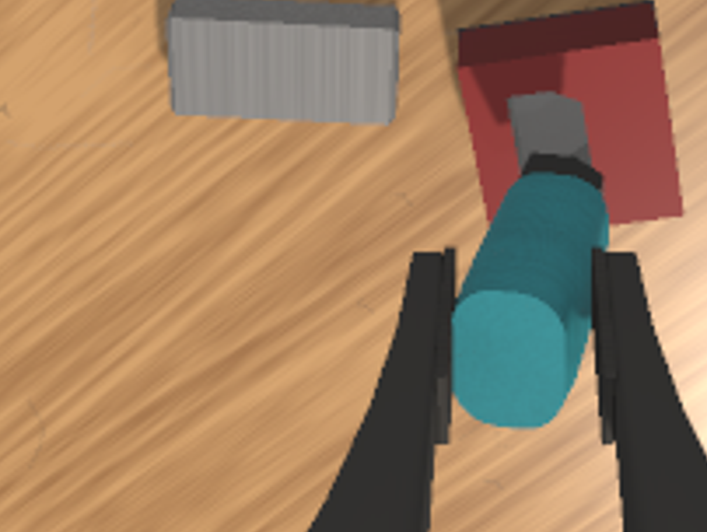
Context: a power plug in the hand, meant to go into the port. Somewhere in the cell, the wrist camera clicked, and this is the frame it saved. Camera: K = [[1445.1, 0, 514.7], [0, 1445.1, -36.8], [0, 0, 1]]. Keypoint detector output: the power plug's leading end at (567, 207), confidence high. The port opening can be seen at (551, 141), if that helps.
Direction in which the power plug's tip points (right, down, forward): [0.20, -0.28, 0.94]
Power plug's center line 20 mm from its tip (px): (539, 279)
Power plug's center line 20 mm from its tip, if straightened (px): (572, 293)
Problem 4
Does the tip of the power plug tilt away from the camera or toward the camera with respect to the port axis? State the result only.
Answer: Away
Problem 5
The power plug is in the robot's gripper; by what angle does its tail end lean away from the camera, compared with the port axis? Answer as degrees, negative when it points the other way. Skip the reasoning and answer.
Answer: -6
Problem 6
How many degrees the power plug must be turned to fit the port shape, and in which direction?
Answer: 9° counterclockwise
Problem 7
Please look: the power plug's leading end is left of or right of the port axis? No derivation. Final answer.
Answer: Right
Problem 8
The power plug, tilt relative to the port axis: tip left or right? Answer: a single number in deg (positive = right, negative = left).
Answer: 11
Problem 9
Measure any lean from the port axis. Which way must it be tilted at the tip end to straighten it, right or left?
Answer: left
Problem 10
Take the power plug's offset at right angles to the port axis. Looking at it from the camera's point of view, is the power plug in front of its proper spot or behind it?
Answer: behind
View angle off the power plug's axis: 28°
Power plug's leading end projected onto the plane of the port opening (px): (564, 168)
